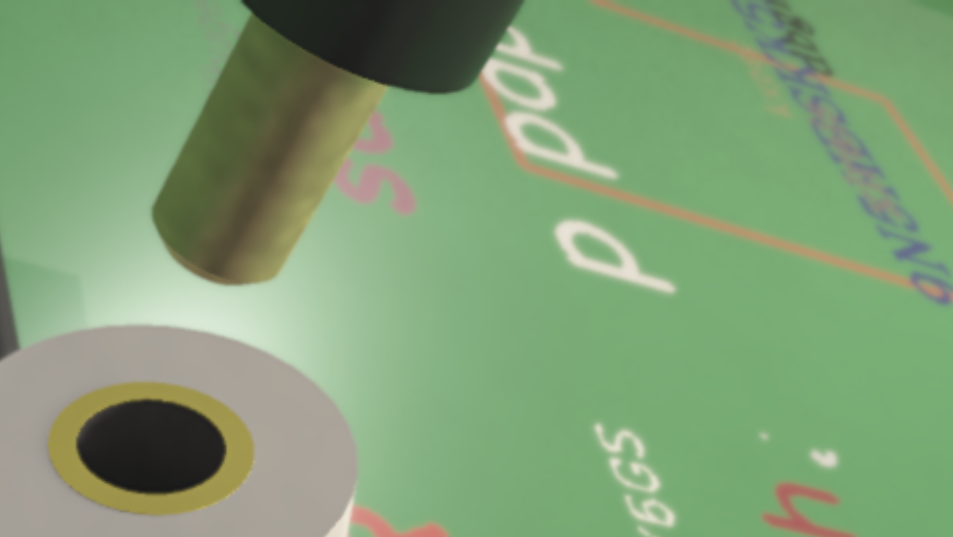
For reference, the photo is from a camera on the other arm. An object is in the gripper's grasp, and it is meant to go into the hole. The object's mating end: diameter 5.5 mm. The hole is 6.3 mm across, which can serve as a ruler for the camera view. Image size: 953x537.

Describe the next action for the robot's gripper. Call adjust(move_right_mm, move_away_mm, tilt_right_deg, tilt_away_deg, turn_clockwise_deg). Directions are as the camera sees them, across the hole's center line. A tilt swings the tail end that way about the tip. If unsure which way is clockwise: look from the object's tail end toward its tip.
adjust(-1.6, -0.5, -21, -3, 0)
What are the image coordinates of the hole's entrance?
[150, 446]
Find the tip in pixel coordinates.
[207, 253]
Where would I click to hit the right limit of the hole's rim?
[226, 452]
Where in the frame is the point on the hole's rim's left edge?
[76, 440]
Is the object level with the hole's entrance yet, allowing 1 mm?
no
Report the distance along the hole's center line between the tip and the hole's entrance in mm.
9.3 mm
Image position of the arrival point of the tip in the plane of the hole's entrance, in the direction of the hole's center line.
[189, 440]
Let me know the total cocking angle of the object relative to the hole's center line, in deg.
21°
